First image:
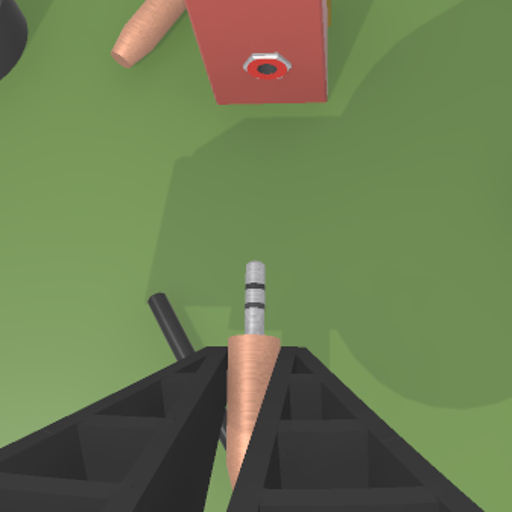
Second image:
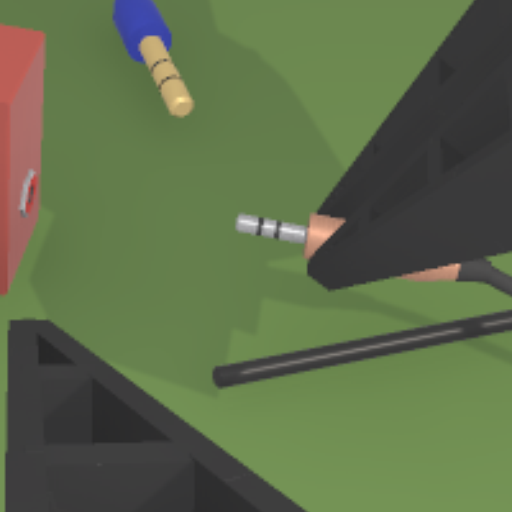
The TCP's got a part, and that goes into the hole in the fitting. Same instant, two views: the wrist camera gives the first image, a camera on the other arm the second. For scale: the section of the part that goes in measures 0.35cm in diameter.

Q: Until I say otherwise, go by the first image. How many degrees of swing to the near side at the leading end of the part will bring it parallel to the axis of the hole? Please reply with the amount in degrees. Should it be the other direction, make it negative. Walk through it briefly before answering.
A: If it were straight, the part would be seen about 73° from end-on
It's seen about 73° from end-on
Its tail end leans 73 - 73 = 0°
Answer: 0
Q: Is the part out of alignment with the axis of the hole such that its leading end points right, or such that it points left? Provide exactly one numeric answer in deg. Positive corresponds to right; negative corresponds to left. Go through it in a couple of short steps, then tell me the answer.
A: Leading end at [255, 262]
20 mm back along its center line: [253, 373]
If it were straight, that would be at [253, 373]
The difference has a component of 0.0 px left
At about 5.81 px/mm, that's 0.0 / 5.81 = 0.0 mm
Its tail end leans asin(0.0 / 20) = 0° that way
Answer: 0
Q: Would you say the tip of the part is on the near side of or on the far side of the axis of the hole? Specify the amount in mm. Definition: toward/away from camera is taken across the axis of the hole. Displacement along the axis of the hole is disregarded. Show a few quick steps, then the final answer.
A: The first image: leading end at [255, 262], hole at [267, 69]
The second image: leading end at [236, 221], hole at [31, 194]
Let g be the gap along the axis, d the offset away from the first image's camera, and s the offset to the right in the first image
s ≈ -0.7 mm
In the first image it looks 34.4 mm out along the axis: 0.85 g + 0.53 d = 34.4
In the second image it looks -2.6 mm across the axis (down is positive): 0.82 d - 0.57 s = -2.6
Solving: g = 42.8 mm, d = -3.7 mm
Answer: Near side, 3.7 mm
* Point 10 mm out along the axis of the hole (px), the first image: [265, 111]
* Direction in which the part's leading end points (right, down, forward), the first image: [-0.03, -0.92, 0.40]
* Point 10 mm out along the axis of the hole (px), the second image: [77, 203]
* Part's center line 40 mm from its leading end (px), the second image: [441, 262]
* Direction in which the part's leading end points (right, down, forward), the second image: [-0.97, -0.17, 0.19]
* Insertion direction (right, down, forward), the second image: [-0.97, -0.17, 0.19]
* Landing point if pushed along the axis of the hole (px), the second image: [31, 181]
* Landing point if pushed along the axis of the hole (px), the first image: [263, 59]
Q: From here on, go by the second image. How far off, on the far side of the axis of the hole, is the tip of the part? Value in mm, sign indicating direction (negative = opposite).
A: -2.7
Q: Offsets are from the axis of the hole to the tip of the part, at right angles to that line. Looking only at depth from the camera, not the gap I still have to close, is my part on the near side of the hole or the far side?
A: It's on the near side.
